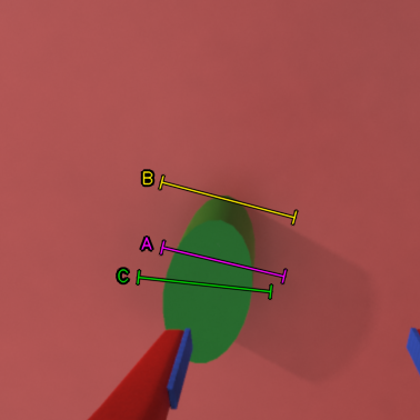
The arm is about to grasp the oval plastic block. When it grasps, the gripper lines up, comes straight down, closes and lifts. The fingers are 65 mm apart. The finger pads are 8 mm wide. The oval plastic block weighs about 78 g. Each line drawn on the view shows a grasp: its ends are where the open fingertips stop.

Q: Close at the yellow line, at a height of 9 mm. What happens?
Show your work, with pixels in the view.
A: Open fingertips: (161, 182) and (294, 217)
Way in: clear.
The fingers overlap it by 24 mm from their tips.
They only catch its edge, so the first finger pushes it aside.
Answer: A finger catches its edge, and pushes it aside.
